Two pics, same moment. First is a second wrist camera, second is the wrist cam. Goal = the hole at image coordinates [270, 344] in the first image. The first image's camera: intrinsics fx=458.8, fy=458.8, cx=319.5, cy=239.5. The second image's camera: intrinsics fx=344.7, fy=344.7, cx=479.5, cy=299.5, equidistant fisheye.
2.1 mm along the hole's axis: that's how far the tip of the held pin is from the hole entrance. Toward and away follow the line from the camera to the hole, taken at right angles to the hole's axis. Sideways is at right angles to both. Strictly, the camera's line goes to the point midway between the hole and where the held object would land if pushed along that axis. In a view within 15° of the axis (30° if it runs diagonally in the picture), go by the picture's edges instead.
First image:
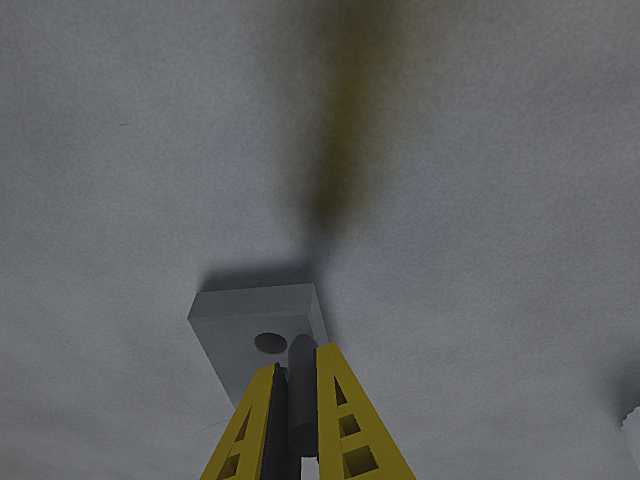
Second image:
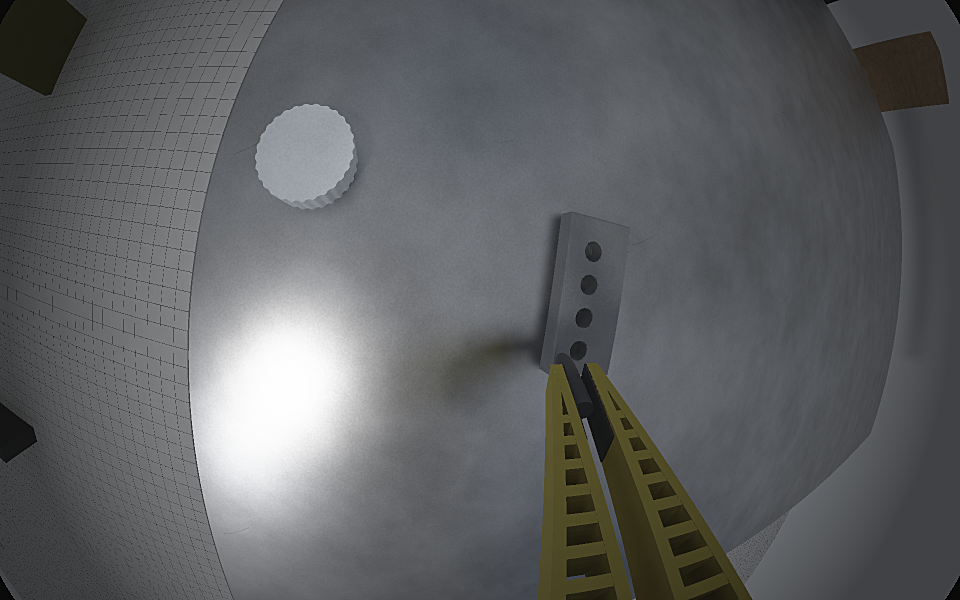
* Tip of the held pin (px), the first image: (303, 342)
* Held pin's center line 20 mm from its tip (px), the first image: (306, 395)
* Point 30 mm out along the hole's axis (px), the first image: (247, 465)
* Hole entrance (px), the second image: (578, 351)
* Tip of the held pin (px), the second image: (561, 357)
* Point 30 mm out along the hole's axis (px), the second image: (623, 371)
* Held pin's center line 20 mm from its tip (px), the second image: (574, 388)
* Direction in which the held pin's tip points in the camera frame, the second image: [-0.02, -0.39, 0.92]
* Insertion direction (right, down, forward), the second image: [-0.27, -0.11, 0.96]
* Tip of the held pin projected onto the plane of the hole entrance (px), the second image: (559, 356)
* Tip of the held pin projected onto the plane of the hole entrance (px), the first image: (304, 335)
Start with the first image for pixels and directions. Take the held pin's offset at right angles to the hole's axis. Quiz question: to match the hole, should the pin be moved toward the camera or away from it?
Away from it
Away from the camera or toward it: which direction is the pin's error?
Toward the camera.
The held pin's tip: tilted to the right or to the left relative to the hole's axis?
Left
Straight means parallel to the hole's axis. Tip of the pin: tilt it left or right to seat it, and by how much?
Right by 5°
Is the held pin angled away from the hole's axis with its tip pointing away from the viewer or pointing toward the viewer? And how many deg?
Away, 21 degrees
